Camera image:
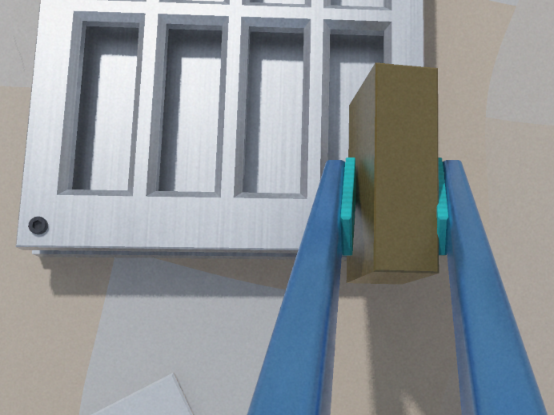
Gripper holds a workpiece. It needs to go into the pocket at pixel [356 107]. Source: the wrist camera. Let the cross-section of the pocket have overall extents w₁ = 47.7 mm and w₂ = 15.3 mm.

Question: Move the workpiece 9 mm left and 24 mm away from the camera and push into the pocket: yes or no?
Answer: No. Tilt the workpiece's tail end 9° left, pivoting on its lower end. Then make that move, and push it straight in.
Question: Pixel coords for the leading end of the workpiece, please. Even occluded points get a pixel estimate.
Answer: x=375, y=193
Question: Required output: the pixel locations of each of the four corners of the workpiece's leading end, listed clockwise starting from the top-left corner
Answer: x=350, y=107, x=400, y=110, x=400, y=282, x=347, y=281
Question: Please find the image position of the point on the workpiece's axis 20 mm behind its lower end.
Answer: x=392, y=178
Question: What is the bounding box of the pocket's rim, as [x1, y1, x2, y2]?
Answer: [327, 25, 384, 193]
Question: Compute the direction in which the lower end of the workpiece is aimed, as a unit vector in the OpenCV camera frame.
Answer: [-0.23, 0.17, 0.96]
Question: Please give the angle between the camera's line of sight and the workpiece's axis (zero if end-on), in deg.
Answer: 16
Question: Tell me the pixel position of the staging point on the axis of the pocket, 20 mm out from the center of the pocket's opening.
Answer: x=359, y=81
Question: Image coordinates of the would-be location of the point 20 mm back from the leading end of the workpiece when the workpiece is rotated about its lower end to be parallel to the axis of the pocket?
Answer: x=379, y=174
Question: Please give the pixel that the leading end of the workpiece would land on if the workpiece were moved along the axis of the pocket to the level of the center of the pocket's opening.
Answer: x=374, y=198
